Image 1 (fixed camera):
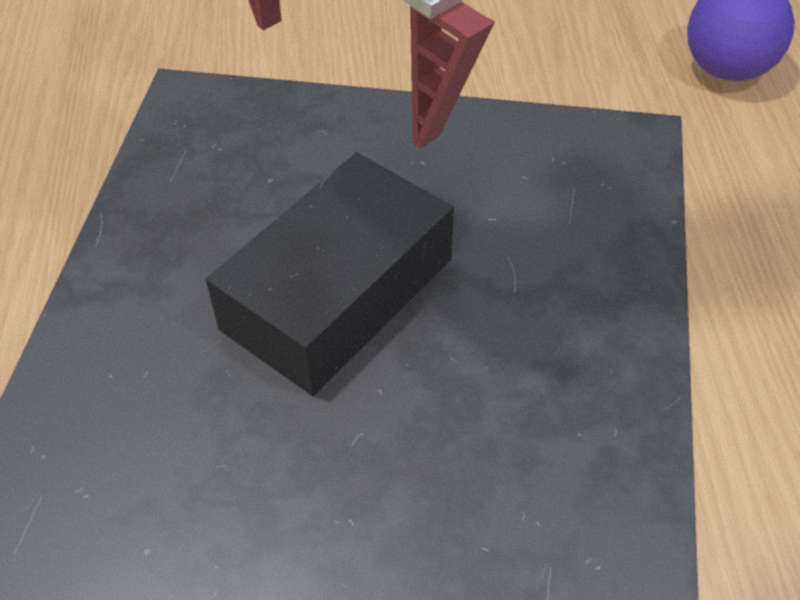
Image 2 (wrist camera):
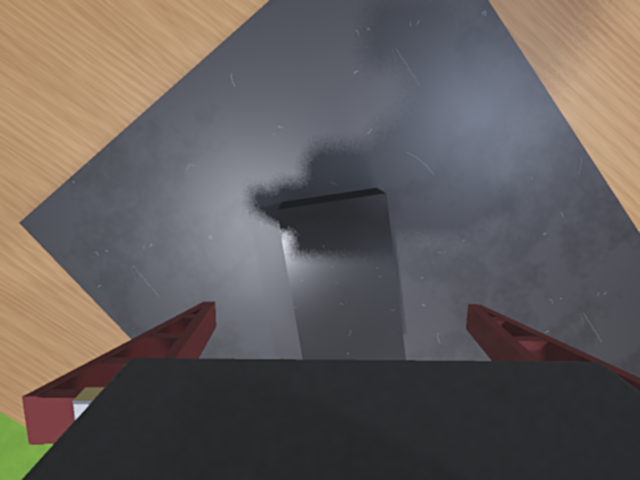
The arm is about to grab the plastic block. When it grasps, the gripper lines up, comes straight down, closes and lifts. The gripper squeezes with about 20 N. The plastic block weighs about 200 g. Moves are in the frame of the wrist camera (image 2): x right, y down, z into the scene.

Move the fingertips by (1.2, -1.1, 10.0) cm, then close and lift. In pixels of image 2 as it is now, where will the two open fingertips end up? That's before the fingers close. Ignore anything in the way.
(277, 266) and (428, 267)

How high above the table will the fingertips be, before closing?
1.6 cm

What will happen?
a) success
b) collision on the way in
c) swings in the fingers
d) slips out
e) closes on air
a

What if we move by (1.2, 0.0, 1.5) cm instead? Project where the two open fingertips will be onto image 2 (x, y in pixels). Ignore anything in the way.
(255, 306) and (483, 308)

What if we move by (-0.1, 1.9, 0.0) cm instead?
(213, 366) and (465, 368)
